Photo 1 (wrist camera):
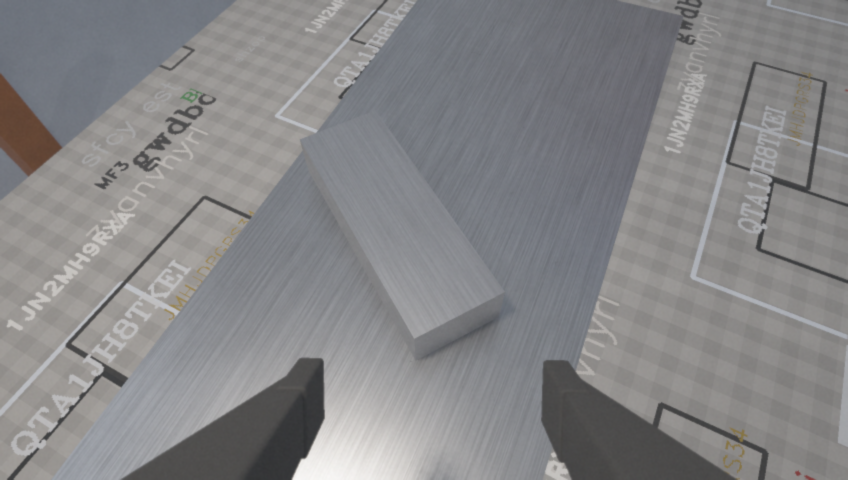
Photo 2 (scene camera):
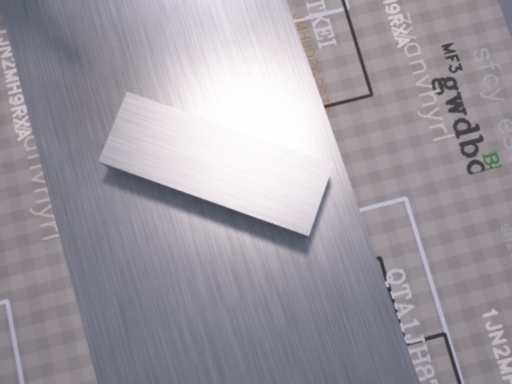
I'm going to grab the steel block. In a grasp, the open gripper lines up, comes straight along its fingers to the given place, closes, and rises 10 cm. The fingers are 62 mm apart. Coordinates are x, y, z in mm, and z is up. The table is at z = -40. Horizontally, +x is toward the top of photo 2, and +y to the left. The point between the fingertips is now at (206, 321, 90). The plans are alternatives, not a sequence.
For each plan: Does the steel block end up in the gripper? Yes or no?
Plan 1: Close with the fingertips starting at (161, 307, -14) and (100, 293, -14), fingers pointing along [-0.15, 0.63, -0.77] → No
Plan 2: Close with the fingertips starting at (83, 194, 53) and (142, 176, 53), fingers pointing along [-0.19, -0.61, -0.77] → No
